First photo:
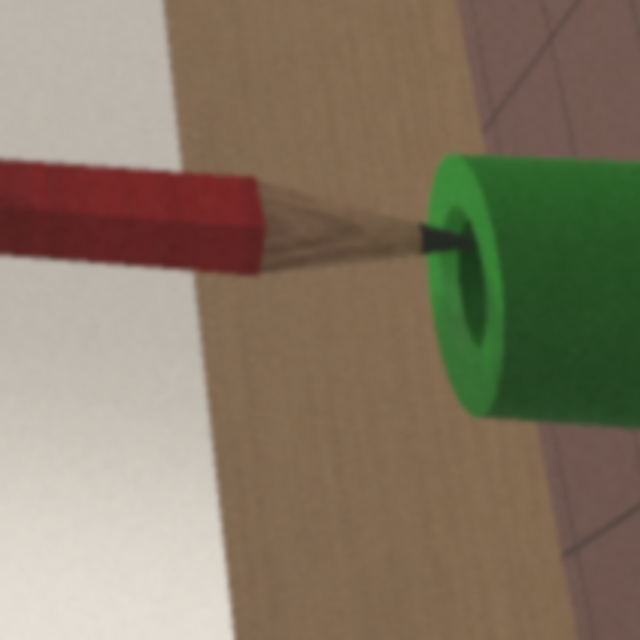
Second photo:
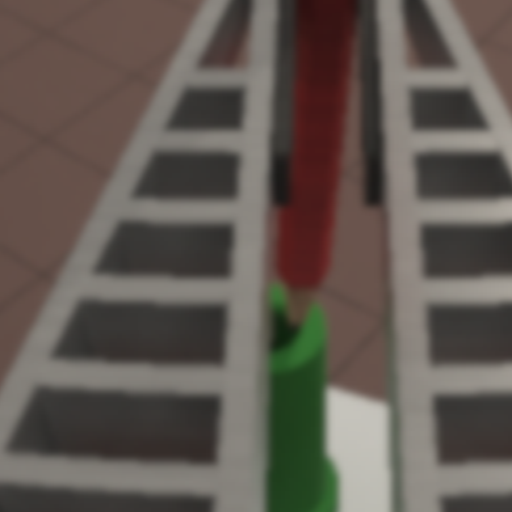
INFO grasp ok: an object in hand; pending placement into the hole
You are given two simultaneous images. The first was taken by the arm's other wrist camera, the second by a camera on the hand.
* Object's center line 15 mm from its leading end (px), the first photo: (214, 223)
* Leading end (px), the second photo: (296, 333)
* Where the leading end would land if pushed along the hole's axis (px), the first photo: (475, 242)
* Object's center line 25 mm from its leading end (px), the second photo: (307, 204)
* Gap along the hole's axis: 0.2 mm
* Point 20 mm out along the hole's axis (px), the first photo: (123, 264)
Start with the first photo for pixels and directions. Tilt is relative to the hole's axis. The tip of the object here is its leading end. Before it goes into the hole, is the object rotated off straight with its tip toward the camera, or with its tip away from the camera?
It's rotated with its tip away from the camera.
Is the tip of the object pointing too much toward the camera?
No
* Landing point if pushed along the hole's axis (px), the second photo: (296, 334)
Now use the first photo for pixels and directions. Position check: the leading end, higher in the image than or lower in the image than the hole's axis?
Higher
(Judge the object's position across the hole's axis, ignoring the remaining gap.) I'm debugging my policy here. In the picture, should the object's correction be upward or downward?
Downward
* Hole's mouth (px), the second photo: (265, 327)
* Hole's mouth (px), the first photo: (462, 283)
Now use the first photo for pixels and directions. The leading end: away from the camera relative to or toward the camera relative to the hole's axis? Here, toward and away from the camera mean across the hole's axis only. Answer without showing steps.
Toward
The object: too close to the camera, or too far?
Too close
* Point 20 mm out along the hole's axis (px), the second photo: (260, 220)
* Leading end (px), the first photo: (471, 242)
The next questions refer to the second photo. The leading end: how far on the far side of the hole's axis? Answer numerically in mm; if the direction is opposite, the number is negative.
-1.5
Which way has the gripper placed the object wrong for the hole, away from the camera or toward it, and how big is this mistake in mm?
Toward the camera, 1.5 mm.
